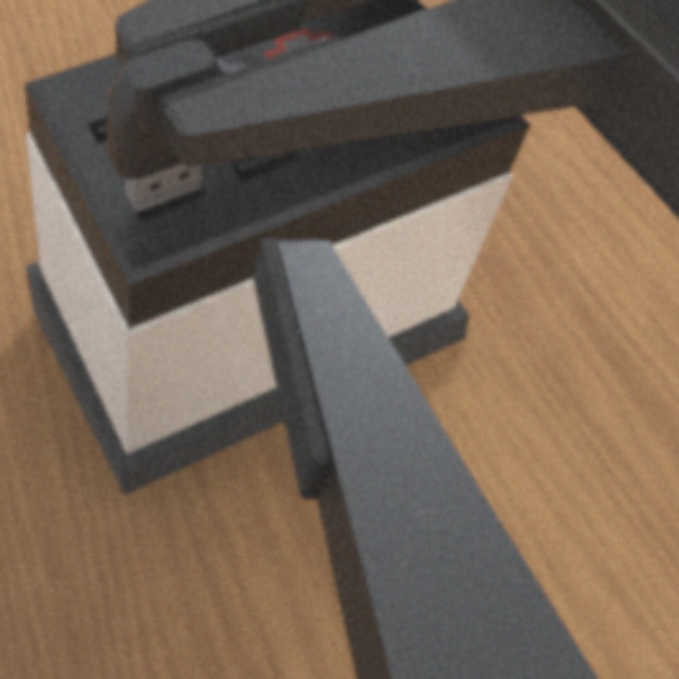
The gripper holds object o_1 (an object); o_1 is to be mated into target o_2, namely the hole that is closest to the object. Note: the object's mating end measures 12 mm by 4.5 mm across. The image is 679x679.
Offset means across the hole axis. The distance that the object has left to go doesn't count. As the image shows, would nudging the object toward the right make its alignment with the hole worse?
No
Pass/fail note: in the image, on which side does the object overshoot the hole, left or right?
Left
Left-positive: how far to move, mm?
-1 mm
